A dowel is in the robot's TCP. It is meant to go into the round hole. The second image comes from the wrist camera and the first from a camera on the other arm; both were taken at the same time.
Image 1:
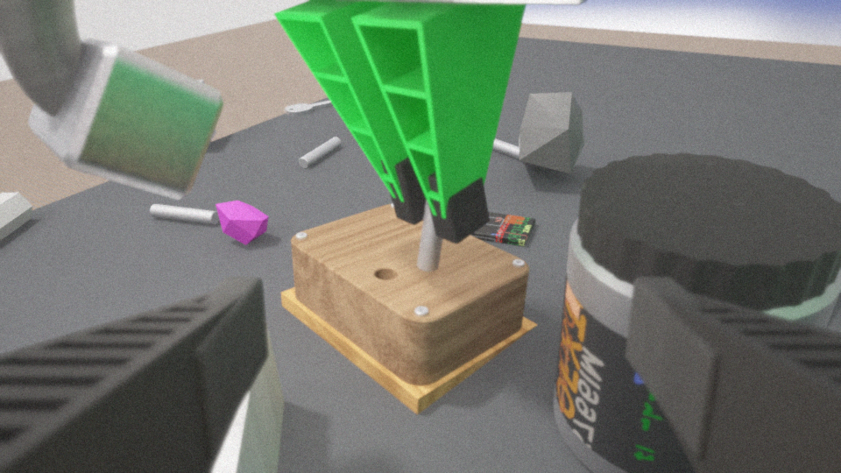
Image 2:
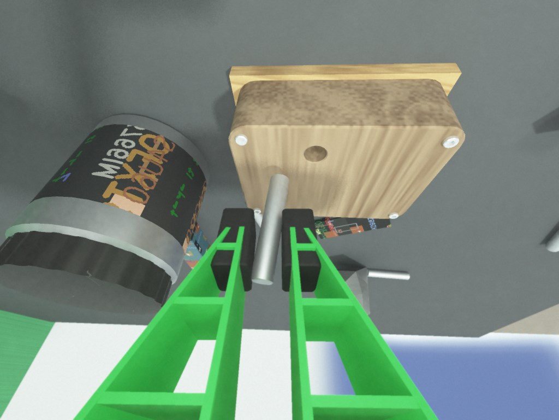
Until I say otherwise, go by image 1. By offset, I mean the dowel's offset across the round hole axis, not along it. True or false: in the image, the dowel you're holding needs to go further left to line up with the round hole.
True
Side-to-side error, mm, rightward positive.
15.0 mm
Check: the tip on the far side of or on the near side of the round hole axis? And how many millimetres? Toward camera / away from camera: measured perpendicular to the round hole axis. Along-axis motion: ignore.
4.6 mm to the near side
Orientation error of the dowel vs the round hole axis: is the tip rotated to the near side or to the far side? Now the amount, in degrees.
2° to the far side
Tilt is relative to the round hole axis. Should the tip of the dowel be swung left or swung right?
It should be swung right.
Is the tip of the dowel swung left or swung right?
It's swung left.
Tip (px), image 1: (427, 266)
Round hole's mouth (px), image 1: (386, 273)
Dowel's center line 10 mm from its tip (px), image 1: (431, 242)
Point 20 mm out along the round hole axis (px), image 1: (386, 224)
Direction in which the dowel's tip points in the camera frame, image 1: [-0.12, 0.87, 0.47]
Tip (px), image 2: (280, 179)
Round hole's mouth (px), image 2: (315, 155)
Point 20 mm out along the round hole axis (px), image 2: (316, 198)
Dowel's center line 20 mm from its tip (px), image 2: (272, 223)
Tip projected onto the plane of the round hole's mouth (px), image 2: (280, 168)
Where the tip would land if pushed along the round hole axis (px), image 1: (427, 280)
